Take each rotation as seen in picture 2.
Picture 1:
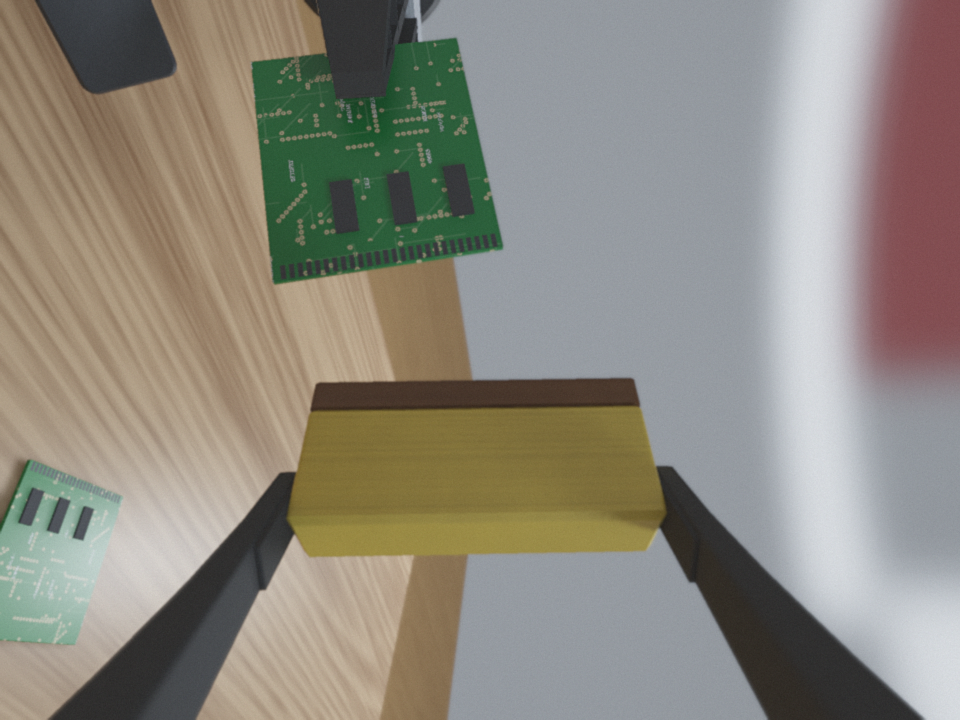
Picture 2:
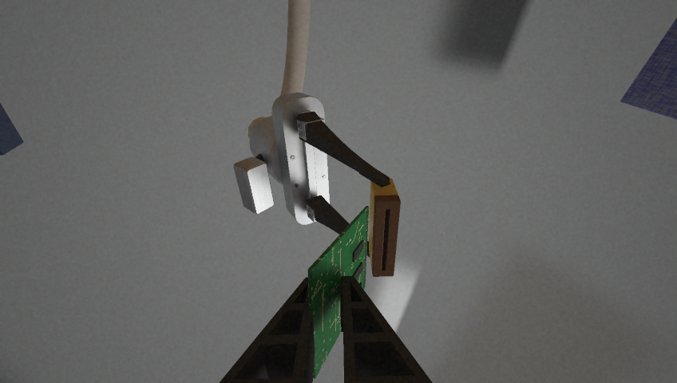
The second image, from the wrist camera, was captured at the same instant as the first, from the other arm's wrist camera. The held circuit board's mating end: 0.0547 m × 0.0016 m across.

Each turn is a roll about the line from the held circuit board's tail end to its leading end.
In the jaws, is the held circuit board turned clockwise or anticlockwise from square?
Clockwise
